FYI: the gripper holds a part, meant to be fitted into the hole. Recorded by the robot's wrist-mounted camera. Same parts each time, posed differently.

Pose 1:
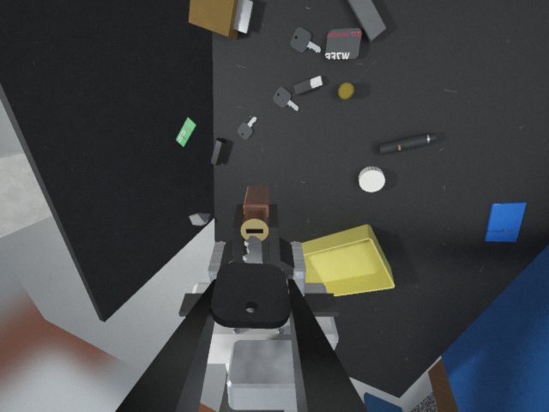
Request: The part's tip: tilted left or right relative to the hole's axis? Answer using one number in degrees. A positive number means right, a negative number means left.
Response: -3

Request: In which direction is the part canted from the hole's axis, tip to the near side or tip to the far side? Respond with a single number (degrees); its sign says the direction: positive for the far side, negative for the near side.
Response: 0

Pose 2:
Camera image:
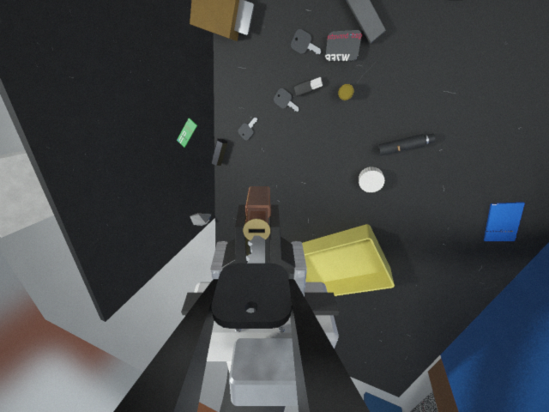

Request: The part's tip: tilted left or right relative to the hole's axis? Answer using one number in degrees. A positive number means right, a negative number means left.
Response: 0

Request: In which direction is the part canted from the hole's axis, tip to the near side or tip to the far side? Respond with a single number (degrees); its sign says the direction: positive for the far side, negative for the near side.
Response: 0

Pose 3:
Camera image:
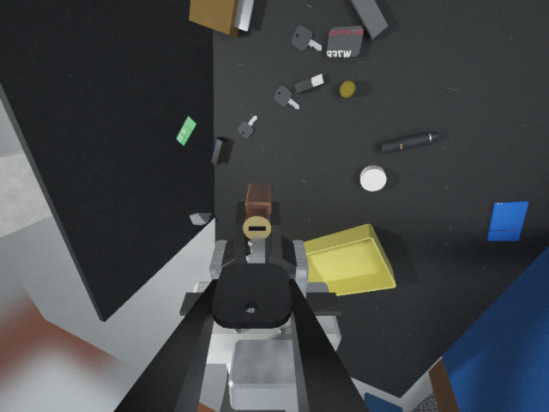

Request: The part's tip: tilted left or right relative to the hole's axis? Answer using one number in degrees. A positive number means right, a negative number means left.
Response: 0

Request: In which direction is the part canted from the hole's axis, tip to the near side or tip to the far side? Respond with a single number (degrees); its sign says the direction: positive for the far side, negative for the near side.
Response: 0

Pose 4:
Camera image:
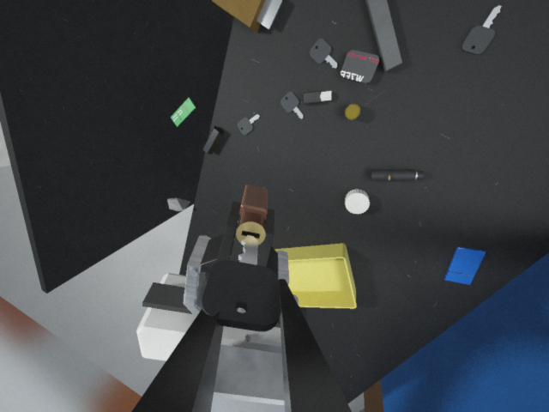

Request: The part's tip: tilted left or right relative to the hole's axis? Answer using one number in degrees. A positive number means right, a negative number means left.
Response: 0

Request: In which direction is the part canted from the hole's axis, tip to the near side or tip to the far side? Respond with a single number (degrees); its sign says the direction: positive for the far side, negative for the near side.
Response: 0

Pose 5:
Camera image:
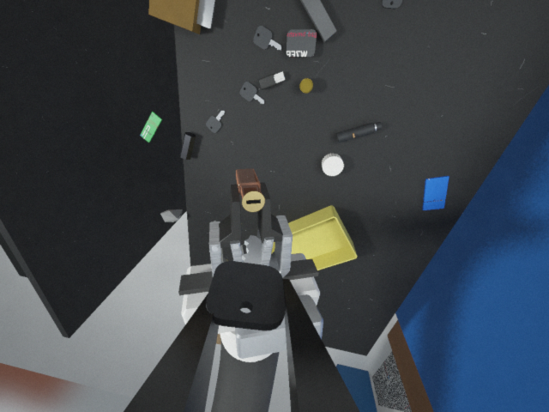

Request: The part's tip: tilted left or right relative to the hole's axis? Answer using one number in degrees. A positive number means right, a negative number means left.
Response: +10

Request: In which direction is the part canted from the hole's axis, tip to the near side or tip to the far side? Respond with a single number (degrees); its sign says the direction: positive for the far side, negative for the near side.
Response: +3

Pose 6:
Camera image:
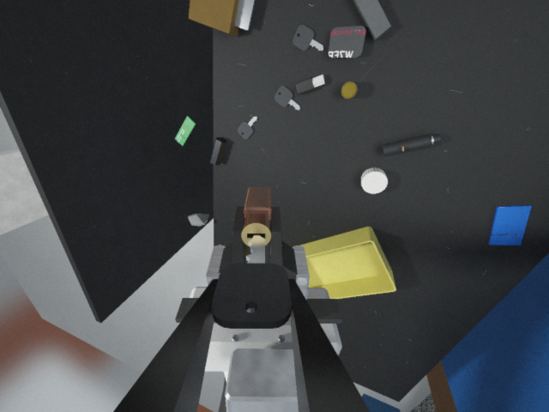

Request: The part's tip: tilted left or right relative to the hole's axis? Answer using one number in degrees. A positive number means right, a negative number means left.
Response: 0

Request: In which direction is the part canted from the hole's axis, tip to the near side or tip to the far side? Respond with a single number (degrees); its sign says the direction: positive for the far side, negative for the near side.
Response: 0

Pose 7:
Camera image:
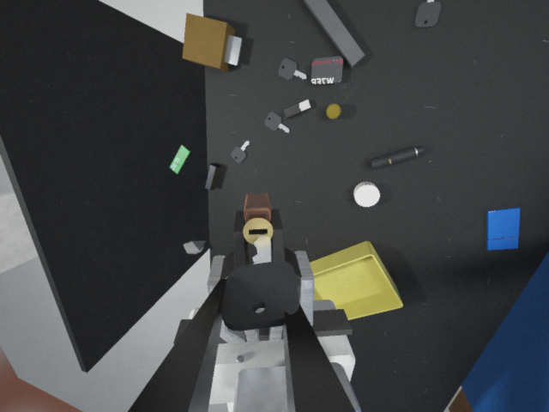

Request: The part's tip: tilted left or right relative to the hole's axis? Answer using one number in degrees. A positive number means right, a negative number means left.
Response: +3

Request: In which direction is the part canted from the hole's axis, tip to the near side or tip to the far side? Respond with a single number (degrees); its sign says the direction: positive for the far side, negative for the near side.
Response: -8

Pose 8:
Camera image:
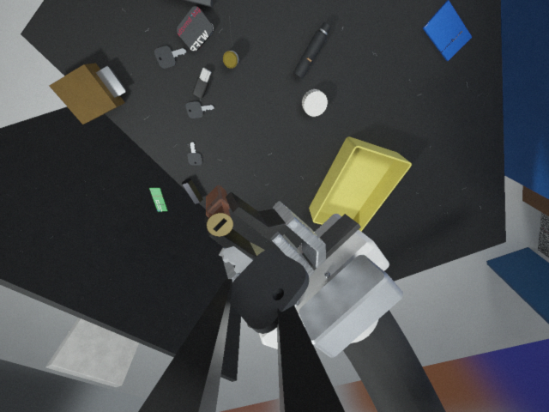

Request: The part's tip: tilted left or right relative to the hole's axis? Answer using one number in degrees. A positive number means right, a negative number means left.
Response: -22

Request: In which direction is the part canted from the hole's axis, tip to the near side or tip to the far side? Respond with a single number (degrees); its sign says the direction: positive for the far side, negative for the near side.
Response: +6
